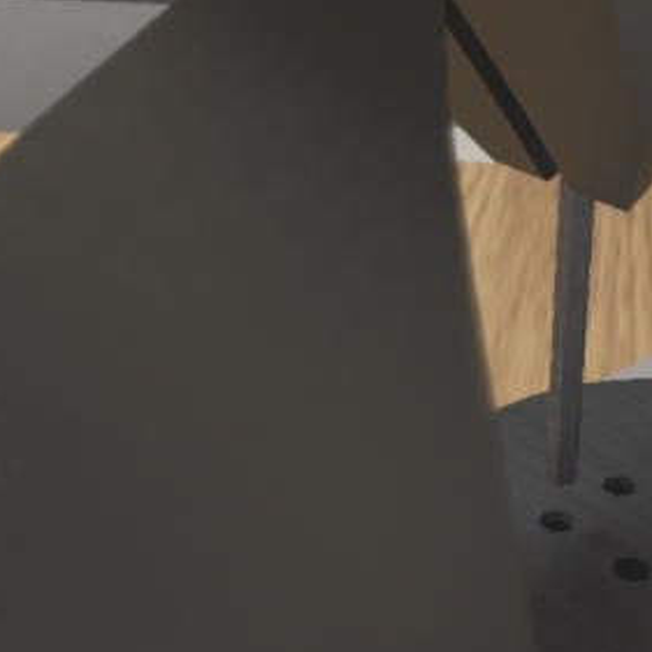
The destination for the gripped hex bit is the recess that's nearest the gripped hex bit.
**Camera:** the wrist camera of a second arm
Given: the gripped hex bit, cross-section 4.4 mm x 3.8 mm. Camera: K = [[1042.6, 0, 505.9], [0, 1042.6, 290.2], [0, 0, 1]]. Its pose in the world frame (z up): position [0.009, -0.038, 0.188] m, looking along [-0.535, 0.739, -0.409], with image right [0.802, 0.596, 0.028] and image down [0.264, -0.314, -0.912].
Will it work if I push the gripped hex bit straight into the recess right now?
Yes. It's lined up and straight, so push it straight in.
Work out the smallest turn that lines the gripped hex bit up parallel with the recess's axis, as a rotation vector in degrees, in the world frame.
[0, 0, 0]
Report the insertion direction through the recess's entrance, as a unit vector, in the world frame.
[0.00, 0.00, -1.00]
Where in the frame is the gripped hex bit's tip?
(560, 478)
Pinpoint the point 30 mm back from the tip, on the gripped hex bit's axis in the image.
(573, 265)
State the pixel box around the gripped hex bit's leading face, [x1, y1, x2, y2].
[545, 469, 576, 487]
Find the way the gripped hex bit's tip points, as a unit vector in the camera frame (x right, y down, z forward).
[-0.03, 0.91, 0.41]
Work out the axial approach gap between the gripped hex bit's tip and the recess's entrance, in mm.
7 mm
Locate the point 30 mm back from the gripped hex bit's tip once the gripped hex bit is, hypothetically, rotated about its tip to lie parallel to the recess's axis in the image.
(573, 265)
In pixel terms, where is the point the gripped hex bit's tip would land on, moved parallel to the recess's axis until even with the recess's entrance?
(558, 519)
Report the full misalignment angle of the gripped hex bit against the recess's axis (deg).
0°
